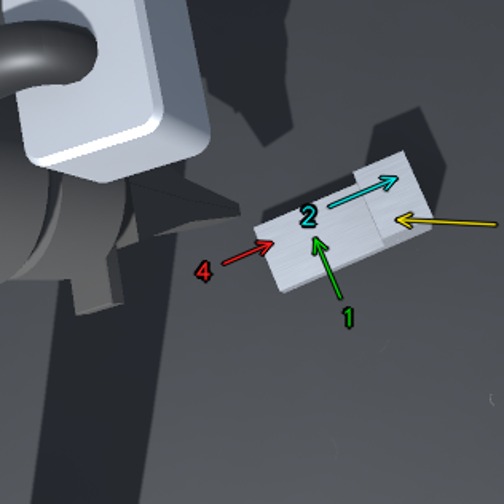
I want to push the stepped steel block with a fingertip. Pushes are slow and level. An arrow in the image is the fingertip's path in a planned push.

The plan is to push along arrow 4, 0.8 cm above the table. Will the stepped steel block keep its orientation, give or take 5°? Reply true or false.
true
